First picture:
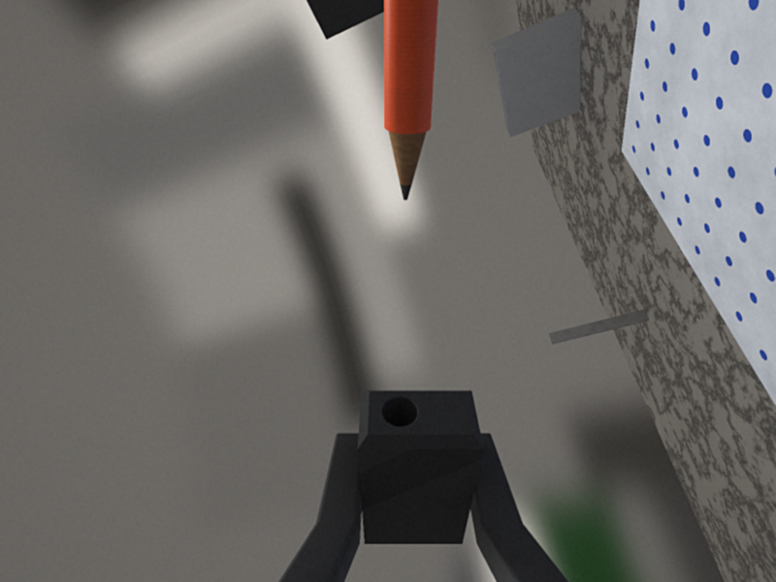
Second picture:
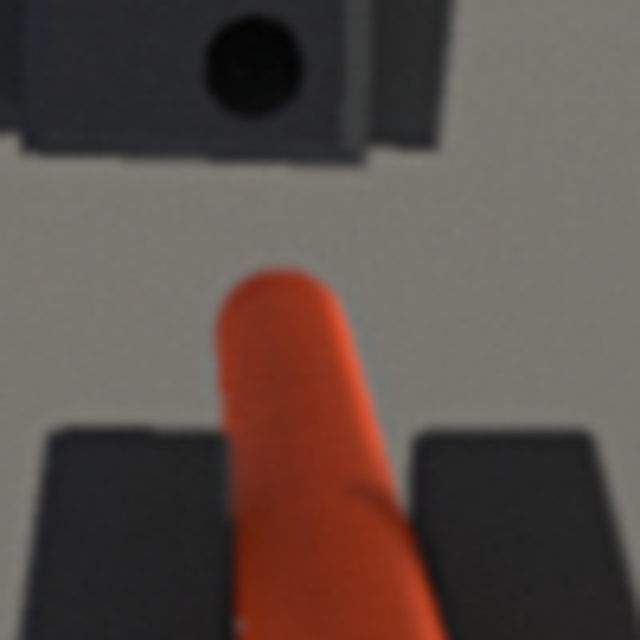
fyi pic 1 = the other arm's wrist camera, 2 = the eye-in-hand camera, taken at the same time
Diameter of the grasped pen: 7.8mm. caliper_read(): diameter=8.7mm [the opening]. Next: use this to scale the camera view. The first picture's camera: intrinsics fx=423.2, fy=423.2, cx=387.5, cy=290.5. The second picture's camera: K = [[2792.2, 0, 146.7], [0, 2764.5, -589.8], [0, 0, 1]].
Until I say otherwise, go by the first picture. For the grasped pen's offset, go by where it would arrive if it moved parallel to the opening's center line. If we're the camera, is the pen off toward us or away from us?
away from us

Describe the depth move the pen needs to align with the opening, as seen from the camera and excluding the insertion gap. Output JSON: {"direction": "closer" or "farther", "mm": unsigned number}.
{"direction": "closer", "mm": 7.8}
